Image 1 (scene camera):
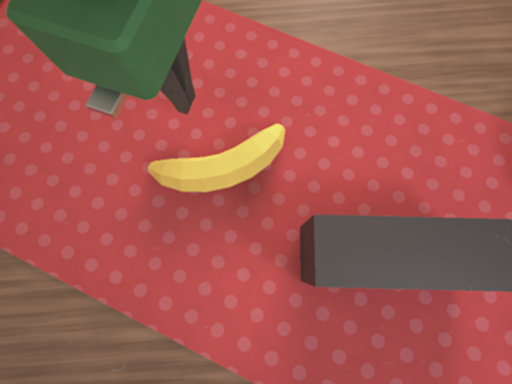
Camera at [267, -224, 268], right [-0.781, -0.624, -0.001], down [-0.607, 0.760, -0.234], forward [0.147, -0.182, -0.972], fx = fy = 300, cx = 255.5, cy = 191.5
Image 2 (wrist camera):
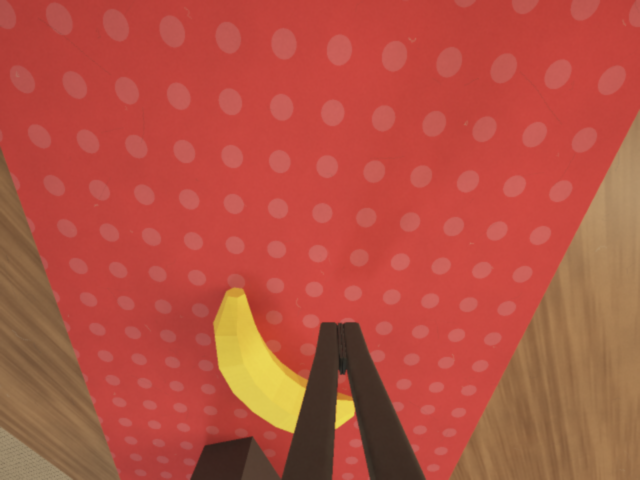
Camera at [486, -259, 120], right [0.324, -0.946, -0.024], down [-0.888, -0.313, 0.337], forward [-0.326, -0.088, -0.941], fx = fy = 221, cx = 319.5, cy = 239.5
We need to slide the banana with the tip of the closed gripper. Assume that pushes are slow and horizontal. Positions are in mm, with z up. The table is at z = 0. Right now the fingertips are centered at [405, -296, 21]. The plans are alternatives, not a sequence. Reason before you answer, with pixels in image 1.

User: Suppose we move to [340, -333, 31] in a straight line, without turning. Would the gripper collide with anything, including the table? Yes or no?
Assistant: Path of the gripper's tip: [186, 103] to [268, 109]
Height above the table: 21 mm to 31 mm
Nothing is in the way.
Answer: No

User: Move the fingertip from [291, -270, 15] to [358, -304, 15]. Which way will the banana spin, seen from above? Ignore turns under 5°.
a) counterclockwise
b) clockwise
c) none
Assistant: Center of mass: [222, 164]
Path: [267, 202] to [232, 129]
Looking along the push, its line passes 21 mm right of the center of mass.
Pushing on the right turns it counterclockwise.
Answer: a
